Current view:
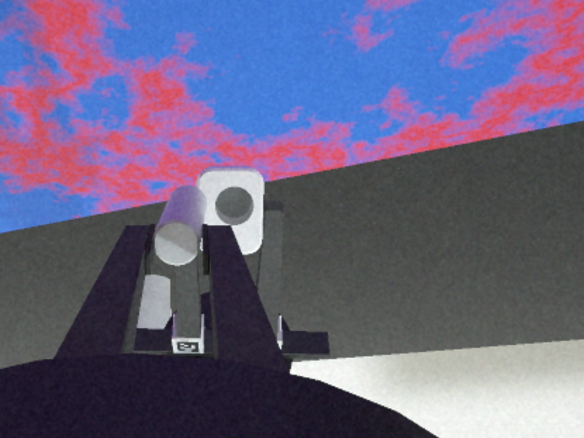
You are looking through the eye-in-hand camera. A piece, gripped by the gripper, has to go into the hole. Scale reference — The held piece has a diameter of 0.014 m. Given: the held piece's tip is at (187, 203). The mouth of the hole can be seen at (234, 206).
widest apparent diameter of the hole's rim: 39 px
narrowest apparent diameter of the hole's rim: 38 px
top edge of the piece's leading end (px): (187, 186)
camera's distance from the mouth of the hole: 20.2 cm
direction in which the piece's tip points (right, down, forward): [0.07, -0.41, 0.91]

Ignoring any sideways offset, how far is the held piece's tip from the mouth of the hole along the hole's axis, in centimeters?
Unclear from nearly end-on: roughly 0.00 to 1.40 cm. A look from the side would settle it.
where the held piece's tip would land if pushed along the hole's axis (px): (189, 201)
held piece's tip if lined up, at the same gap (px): (234, 208)

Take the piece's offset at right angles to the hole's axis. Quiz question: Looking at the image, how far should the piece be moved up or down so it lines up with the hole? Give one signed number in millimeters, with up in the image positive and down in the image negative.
-1.6 mm

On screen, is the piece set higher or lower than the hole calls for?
higher

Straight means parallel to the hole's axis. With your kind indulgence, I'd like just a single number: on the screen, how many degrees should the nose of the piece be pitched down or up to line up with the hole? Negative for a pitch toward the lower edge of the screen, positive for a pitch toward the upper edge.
-9°

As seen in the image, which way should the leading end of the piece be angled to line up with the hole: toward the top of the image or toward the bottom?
bottom

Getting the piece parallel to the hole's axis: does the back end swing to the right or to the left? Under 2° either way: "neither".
neither
